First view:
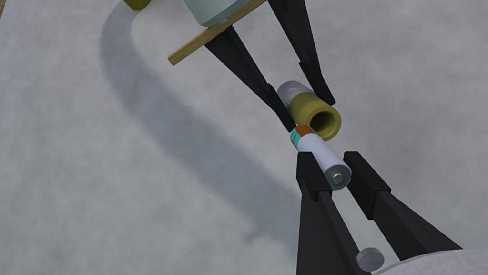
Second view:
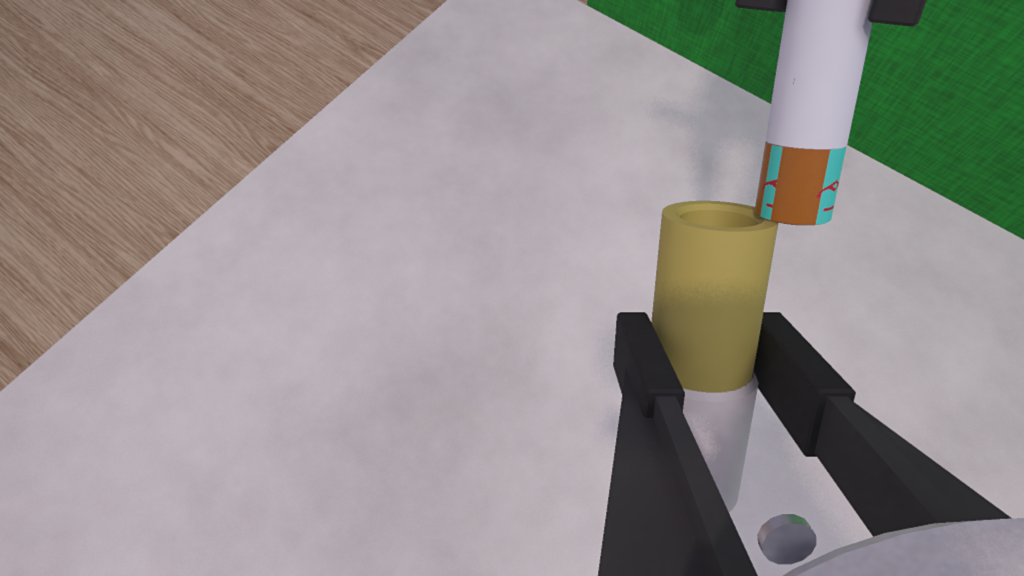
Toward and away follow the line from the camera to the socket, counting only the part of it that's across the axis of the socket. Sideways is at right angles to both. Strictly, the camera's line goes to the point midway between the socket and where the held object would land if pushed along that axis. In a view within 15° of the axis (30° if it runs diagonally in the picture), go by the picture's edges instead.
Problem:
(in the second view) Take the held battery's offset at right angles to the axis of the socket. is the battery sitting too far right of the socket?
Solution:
yes
